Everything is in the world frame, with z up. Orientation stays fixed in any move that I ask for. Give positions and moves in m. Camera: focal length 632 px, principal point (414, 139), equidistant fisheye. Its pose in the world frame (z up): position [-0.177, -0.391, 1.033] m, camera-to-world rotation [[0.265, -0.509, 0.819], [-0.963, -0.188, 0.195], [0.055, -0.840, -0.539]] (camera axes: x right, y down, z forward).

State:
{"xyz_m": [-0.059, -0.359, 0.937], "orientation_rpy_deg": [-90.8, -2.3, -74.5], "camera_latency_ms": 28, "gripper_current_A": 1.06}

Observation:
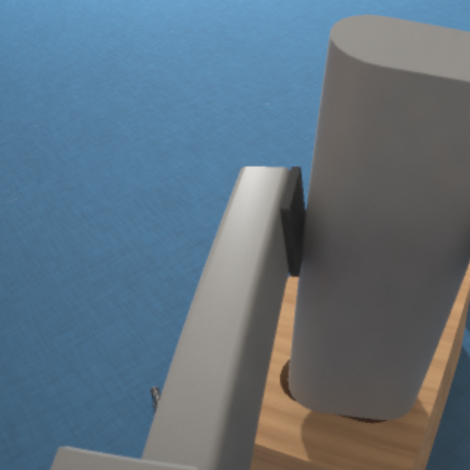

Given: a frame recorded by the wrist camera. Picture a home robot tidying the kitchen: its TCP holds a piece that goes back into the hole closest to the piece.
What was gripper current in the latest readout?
1.06 A
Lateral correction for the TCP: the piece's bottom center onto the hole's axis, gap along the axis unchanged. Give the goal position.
[-0.056, -0.355, 0.937]
